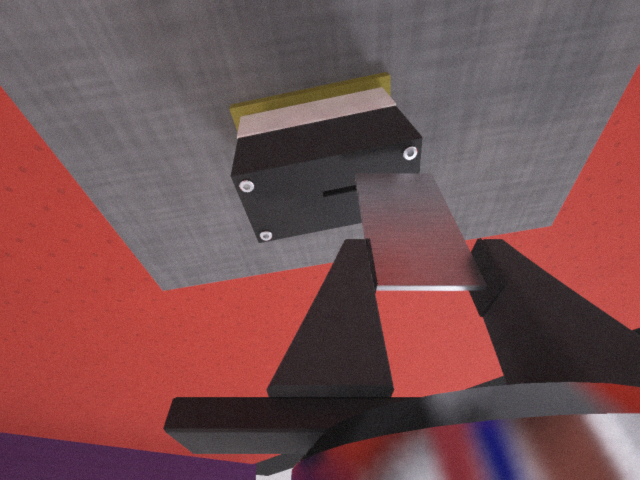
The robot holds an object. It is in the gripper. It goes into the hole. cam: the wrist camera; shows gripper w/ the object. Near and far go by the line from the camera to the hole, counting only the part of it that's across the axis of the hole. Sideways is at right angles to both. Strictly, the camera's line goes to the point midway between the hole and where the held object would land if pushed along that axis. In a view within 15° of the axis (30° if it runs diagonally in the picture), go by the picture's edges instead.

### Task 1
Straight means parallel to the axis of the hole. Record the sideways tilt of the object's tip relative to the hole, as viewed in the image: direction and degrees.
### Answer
Right, 6°

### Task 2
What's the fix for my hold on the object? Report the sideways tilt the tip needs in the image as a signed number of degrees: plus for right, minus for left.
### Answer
-6°

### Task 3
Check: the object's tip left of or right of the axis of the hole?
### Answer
right

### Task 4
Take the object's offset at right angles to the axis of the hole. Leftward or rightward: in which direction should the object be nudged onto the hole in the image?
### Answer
Leftward

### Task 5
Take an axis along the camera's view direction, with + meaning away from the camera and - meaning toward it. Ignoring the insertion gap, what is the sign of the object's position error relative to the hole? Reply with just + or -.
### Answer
-

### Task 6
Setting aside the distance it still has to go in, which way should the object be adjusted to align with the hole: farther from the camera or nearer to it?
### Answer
Farther

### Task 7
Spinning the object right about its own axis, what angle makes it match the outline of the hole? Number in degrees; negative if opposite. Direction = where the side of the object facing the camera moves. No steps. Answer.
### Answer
-9
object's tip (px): (393, 175)
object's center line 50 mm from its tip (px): (421, 264)
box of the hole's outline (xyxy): [322, 177, 392, 196]
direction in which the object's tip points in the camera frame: [0.00, -0.70, 0.72]

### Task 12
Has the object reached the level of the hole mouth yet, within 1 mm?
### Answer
no
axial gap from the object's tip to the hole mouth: 7.9 mm
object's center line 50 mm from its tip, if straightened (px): (440, 260)
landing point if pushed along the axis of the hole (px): (388, 166)
